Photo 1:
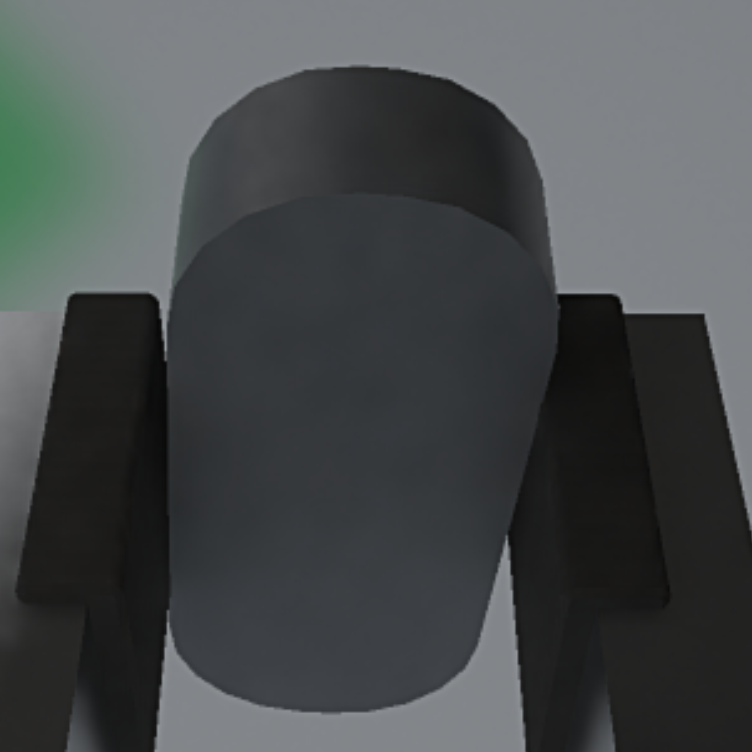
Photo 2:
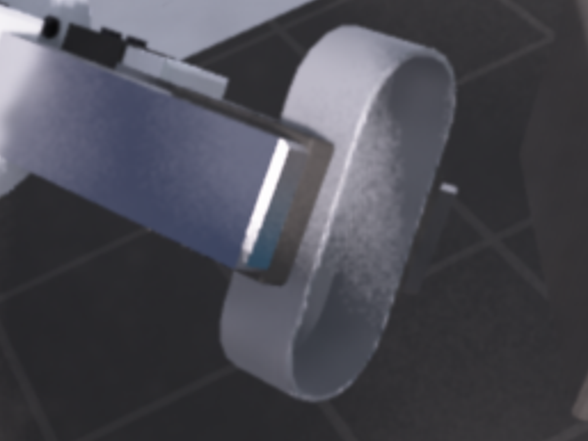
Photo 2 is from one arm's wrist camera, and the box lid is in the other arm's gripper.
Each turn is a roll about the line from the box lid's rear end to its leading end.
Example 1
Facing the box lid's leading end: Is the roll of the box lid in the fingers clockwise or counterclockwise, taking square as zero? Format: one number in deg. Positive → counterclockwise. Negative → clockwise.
5
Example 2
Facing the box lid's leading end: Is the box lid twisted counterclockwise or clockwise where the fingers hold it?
Counterclockwise
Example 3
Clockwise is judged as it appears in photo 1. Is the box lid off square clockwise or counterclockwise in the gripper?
Clockwise
